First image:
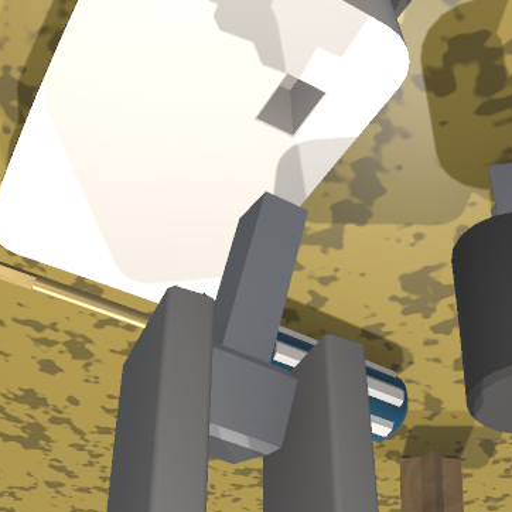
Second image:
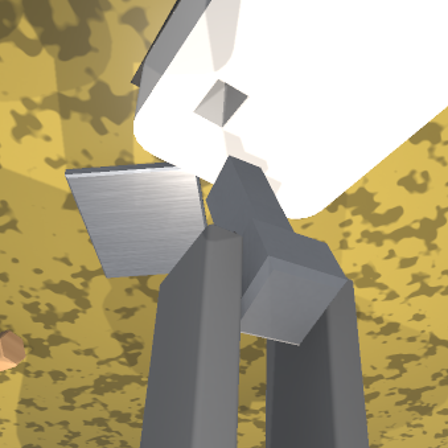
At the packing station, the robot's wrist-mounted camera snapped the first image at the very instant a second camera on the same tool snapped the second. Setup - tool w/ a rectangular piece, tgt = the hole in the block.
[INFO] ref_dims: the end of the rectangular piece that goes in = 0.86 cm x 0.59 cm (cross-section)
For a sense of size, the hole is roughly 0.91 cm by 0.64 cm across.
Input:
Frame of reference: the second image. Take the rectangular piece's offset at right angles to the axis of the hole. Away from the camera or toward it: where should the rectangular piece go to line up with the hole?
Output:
Away from it
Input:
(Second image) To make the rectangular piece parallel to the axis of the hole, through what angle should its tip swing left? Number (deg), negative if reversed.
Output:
-14
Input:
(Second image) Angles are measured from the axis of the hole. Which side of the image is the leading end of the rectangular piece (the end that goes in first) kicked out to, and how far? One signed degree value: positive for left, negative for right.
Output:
14°
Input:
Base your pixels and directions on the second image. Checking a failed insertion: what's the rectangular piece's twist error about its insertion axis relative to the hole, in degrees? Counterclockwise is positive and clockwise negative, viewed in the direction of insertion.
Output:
4°
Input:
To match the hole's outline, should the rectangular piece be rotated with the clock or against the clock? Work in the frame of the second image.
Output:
with
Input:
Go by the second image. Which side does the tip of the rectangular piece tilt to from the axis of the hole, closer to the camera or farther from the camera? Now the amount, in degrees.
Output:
farther, 17°
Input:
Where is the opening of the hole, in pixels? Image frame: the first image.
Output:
(290, 106)
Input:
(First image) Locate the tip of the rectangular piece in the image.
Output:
(272, 214)
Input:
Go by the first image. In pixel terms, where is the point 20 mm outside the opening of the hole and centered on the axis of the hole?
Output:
(296, 191)
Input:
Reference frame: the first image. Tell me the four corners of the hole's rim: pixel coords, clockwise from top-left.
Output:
(287, 74), (325, 93), (293, 136), (256, 119)
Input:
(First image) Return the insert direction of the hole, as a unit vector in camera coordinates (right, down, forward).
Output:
[0.01, -0.82, 0.57]
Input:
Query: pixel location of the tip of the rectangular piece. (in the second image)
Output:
(232, 183)
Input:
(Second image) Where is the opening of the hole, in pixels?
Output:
(220, 105)
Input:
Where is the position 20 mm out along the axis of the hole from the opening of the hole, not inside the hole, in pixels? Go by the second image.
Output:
(215, 185)
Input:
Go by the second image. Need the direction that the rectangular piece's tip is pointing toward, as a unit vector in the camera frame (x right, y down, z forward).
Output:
[-0.25, -0.67, 0.70]
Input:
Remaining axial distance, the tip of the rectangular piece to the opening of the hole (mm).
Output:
21.7 mm
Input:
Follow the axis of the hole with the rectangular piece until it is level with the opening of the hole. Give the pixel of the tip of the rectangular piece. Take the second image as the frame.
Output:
(236, 95)
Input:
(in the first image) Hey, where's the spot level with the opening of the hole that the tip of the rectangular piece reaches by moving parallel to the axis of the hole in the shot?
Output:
(270, 120)
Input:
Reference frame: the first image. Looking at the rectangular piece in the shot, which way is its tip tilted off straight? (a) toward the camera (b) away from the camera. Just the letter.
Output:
a
